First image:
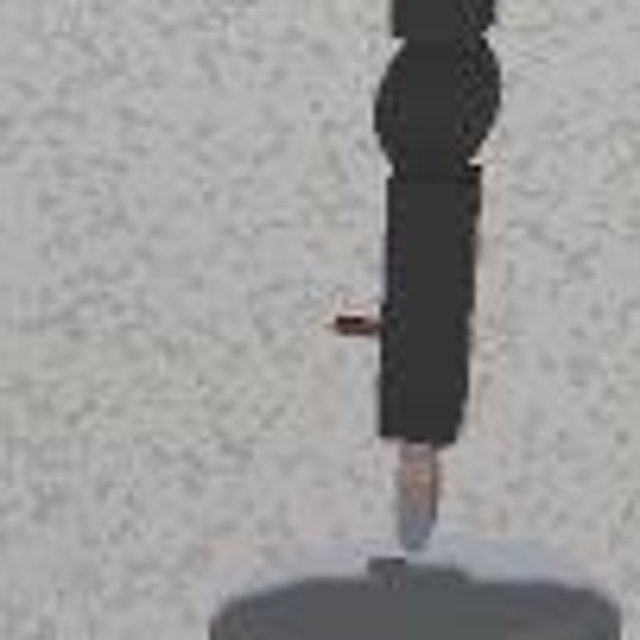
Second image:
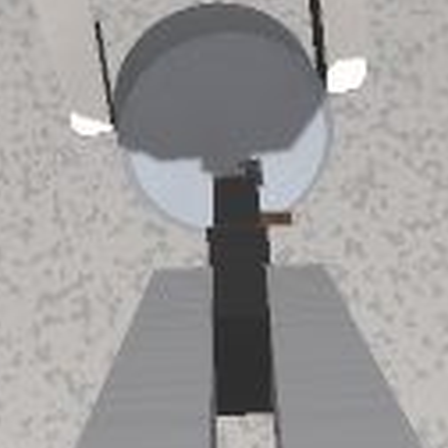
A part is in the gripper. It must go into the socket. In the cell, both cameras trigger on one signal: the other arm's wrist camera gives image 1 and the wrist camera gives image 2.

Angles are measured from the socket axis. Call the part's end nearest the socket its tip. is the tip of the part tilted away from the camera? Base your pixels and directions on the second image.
yes
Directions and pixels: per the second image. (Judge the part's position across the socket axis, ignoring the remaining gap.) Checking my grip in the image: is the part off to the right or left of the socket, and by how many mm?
Left, 2.4 mm
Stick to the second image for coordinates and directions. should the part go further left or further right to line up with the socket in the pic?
further right
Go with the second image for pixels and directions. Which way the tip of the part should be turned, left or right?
It should be turned to the left.
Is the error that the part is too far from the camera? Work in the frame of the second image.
No
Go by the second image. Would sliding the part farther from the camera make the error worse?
No
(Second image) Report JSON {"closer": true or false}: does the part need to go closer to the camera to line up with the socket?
{"closer": false}
